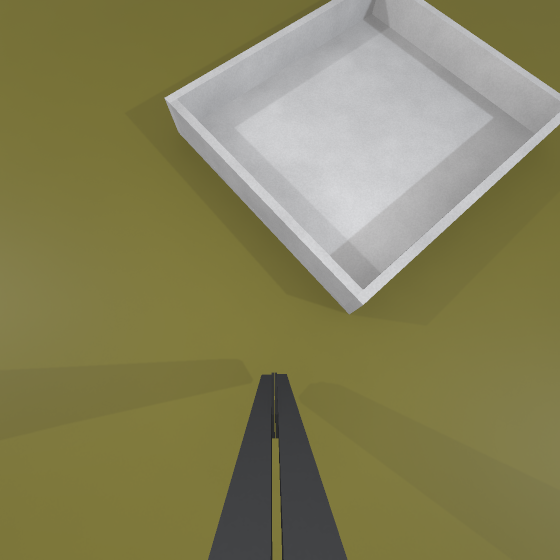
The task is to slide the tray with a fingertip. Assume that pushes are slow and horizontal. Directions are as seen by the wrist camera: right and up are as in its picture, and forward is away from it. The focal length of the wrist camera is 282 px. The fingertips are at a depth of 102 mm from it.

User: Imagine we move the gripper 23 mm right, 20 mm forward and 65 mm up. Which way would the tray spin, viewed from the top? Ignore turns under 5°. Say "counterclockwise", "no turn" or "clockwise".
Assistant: no turn

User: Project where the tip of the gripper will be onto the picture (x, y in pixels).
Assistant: (328, 214)
